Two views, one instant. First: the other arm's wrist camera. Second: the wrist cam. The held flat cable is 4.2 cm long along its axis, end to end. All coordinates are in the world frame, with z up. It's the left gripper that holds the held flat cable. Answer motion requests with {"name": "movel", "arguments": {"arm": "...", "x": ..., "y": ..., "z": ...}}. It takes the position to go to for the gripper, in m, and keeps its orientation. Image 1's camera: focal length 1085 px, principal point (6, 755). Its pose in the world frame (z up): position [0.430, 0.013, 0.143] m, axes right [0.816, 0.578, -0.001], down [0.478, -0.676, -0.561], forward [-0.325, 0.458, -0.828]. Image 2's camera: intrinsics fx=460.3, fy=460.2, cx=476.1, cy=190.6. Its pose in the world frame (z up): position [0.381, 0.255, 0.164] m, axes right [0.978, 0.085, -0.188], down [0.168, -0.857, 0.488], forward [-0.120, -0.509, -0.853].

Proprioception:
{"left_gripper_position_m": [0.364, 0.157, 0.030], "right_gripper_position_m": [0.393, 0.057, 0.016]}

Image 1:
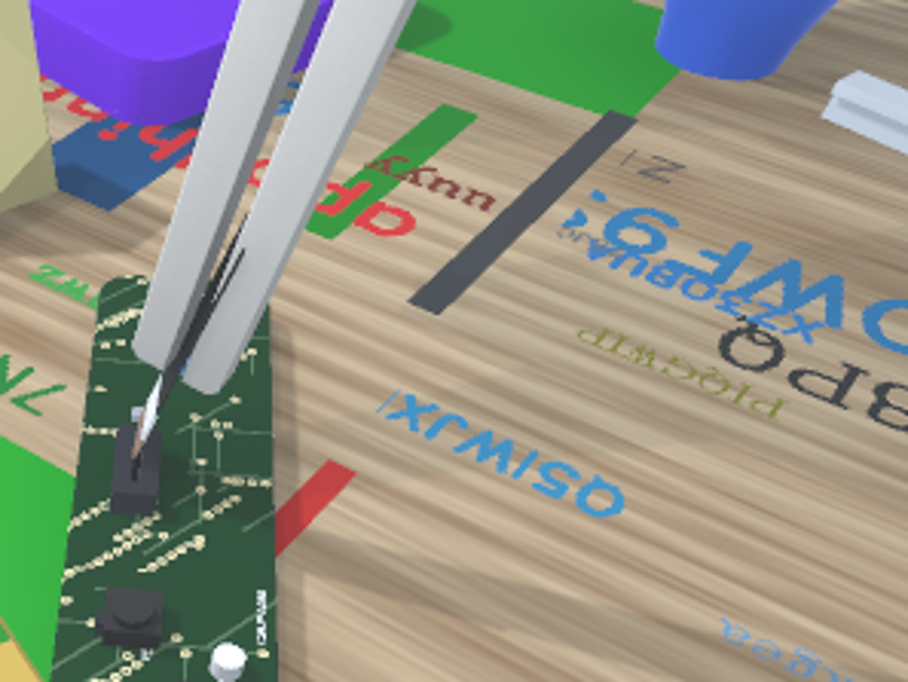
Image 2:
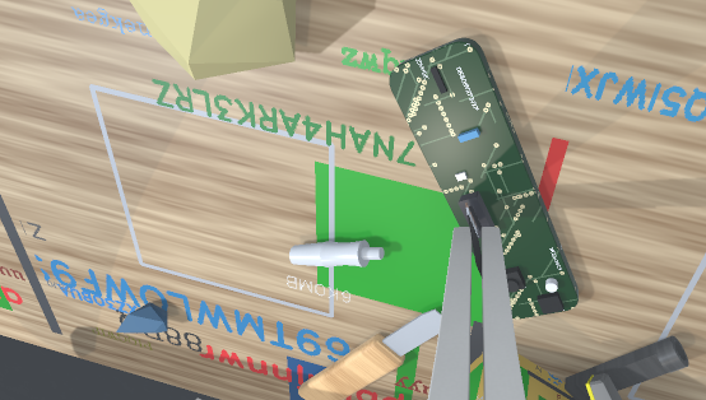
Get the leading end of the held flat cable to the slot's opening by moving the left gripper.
{"name": "movel", "arguments": {"arm": "left", "x": 0.366, "y": 0.154, "z": 0.028}}
